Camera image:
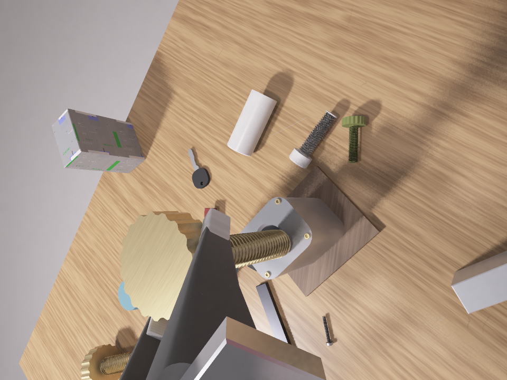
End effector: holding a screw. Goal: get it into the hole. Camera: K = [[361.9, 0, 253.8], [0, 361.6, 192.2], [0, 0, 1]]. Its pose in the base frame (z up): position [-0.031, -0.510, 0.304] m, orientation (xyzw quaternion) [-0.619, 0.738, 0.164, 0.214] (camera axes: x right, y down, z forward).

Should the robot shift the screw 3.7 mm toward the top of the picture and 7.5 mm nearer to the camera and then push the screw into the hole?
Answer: No. That move goes the wrong way. Swing the screw's back end 2° nearer to the camera, pivoting on its tip. Move the screw 3.7 mm toward the top of the picture and 7.5 mm further from the camera. Then push it straight in.

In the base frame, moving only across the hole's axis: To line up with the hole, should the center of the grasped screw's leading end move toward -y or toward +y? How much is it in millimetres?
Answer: +y, 7.7 mm

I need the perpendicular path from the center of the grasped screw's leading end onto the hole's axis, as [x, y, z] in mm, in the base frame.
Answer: [3.3, 7.7, 0.0]

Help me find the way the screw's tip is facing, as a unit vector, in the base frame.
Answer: [-0.01, -0.04, -1.00]

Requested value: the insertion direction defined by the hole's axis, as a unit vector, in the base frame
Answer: [0.00, 0.00, -1.00]

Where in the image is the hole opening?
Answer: (270, 239)

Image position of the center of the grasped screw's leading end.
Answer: (278, 243)

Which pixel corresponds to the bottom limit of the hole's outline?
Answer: (272, 253)

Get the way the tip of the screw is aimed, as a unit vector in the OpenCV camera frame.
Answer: [0.55, 0.03, 0.83]

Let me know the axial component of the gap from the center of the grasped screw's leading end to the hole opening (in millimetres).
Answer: 2.2 mm

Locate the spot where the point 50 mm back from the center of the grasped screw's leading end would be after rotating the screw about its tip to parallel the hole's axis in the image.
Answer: (239, 251)

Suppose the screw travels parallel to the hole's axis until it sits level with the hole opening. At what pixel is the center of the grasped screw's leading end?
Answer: (280, 242)
